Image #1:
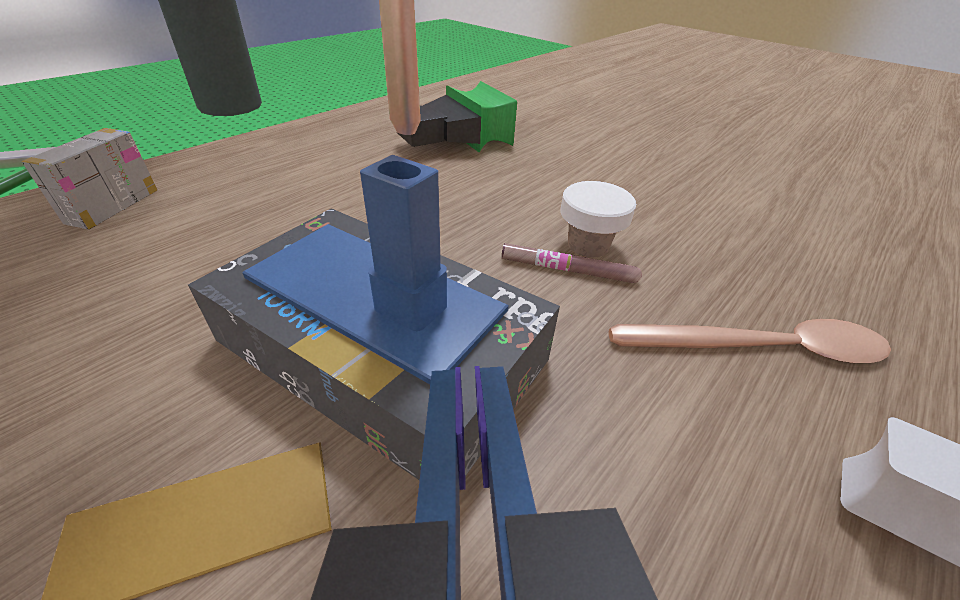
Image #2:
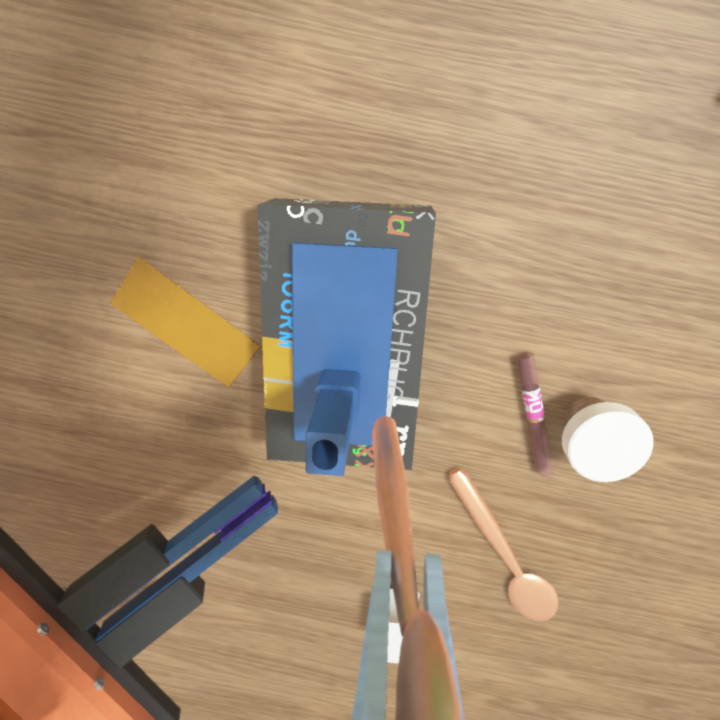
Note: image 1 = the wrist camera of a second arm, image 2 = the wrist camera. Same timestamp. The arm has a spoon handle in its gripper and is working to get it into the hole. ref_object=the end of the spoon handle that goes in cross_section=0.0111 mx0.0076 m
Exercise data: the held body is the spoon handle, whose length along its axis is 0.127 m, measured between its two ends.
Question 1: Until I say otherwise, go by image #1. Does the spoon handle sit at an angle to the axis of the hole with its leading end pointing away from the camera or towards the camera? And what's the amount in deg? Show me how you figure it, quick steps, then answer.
If it were straight, the spoon handle would be seen about 69° from end-on
It's seen about 76° from end-on
Its rear end leans 76 - 69 = 7° away from the camera, so its leading end points towards the camera
=> 7° towards

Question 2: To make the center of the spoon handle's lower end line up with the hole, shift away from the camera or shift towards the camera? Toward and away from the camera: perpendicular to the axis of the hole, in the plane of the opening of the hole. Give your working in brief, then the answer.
Image #1: leading end at [405, 132], hole at [399, 169]
Image #2: leading end at [383, 425], hole at [325, 455]
Let g be the gap along the axis, d the offset away from image #1's camera, and s the offset to the right in image #1
s ≈ 2.9 mm
In image #1 it looks 11.7 mm out along the axis: 0.91 g + 0.42 d = 11.7
In image #2 it looks -14.4 mm out along the axis: 0.56 g - 0.66 d + 0.5 s = -14.4
Solving: g = 1.3 mm, d = 25.1 mm
=> towards

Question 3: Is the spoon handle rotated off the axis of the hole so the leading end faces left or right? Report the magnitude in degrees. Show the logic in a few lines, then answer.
Leading end at [405, 132]
30 mm back along its center line: [398, 25]
If it were straight, that would be at [398, 27]
The difference has a component of 0.0 px right
At about 3.53 px/mm, that's 0.0 / 3.53 = 0.0 mm
Its rear end leans asin(0.0 / 30) = 0° that way
=> 0°

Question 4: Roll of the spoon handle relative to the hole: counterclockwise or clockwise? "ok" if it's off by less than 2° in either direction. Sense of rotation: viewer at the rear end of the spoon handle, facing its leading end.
clockwise

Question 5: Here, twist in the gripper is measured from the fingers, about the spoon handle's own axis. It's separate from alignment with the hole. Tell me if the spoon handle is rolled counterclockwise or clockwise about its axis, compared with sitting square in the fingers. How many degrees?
11° clockwise

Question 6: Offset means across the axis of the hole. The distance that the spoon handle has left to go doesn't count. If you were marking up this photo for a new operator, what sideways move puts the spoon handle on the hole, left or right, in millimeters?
Left, 2.9 mm

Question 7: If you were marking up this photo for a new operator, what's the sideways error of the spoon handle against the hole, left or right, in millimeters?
Right, 2.9 mm

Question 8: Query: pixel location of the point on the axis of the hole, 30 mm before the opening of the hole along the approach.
[389, 53]

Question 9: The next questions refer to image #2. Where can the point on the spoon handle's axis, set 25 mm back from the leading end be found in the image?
[388, 461]

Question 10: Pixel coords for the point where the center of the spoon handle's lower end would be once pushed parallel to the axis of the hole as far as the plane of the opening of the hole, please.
[383, 423]

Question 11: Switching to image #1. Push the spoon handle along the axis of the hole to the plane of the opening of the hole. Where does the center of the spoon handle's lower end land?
[406, 136]

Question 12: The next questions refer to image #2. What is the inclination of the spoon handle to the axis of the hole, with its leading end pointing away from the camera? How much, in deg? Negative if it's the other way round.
5
